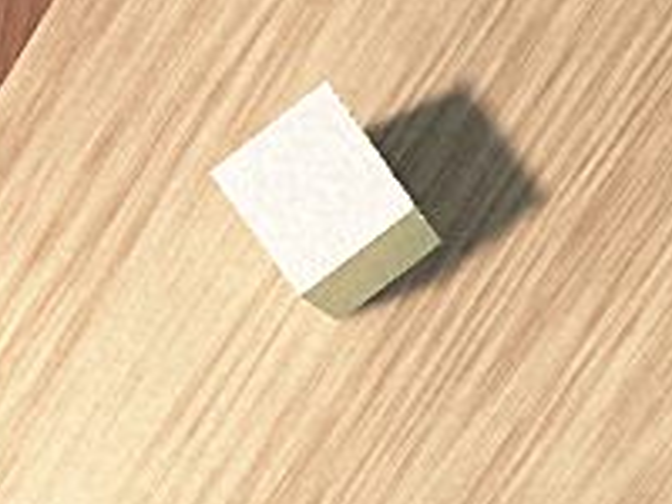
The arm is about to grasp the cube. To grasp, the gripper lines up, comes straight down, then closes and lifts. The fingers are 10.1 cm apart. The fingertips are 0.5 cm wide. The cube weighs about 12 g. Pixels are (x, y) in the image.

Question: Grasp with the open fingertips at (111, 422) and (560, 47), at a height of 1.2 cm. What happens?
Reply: It's held firmly, and lifts cleanly.
